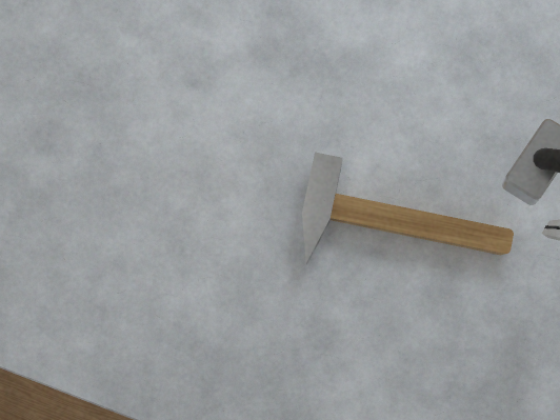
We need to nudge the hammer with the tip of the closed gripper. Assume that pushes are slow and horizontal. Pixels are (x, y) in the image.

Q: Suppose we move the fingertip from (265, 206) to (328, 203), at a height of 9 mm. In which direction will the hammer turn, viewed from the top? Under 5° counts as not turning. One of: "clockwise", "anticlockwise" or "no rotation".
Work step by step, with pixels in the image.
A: In the image, it goes mostly right.
The center of mass is at (329, 202).
The push's line passes through the center of mass.
Pushing right, through the center of mass, slides it with almost no turn.
Answer: no rotation
